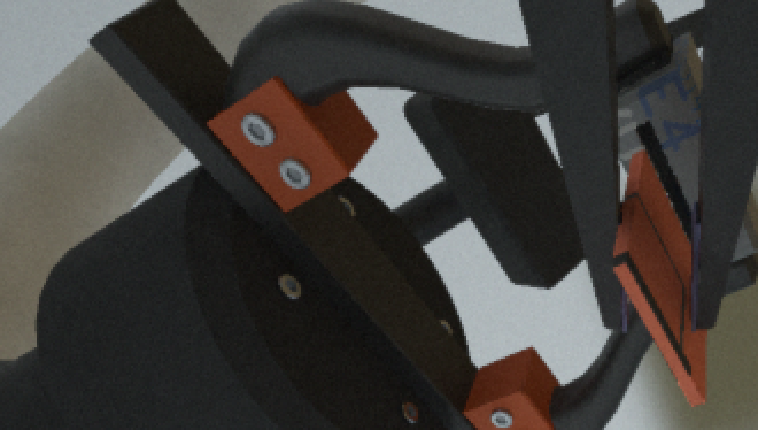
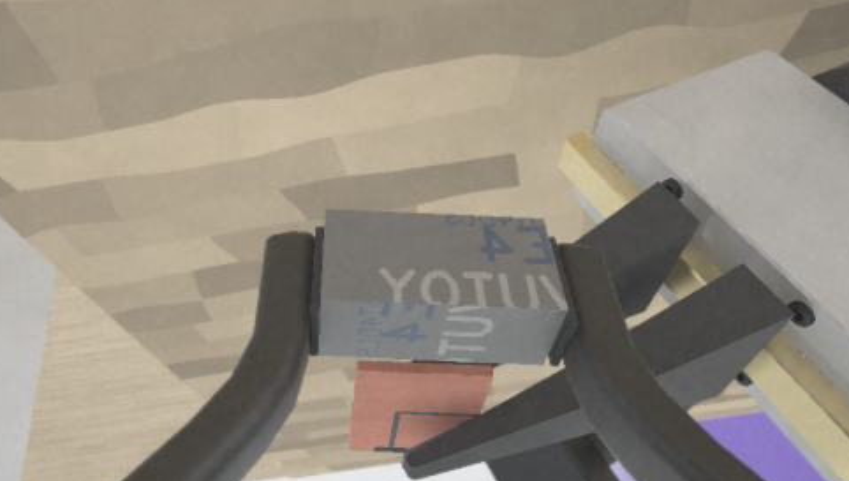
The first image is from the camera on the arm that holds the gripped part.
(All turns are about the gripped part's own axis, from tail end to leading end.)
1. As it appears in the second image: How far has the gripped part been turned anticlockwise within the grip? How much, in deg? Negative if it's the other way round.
-26.1

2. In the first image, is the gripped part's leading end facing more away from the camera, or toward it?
away

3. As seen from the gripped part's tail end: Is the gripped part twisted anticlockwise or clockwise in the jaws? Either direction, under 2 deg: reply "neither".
anticlockwise
